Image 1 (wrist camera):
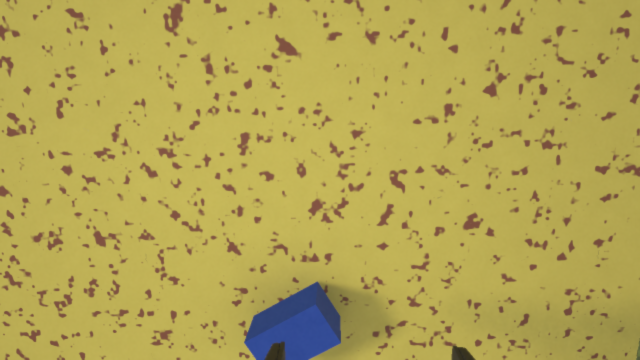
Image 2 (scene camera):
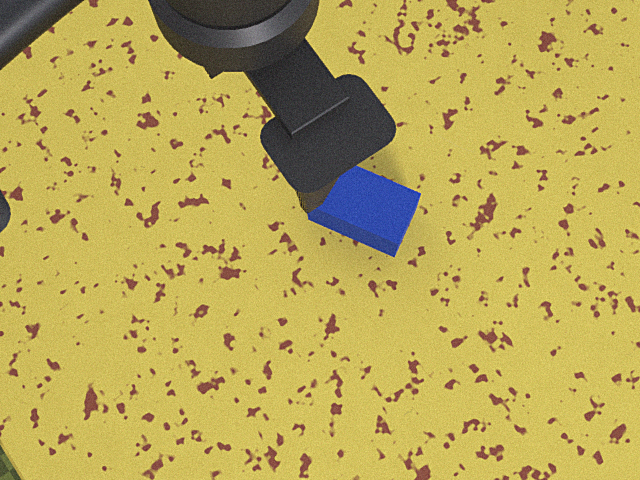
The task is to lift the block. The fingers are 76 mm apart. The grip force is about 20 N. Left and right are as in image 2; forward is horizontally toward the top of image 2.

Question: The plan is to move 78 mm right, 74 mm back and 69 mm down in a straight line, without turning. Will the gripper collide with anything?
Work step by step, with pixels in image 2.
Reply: Path of the gripper's tip: (263, 136) to (419, 315)
Height above the table: 79 mm to 10 mm
After 93 mm, a finger hits the block at (329, 213).
Answer: Yes
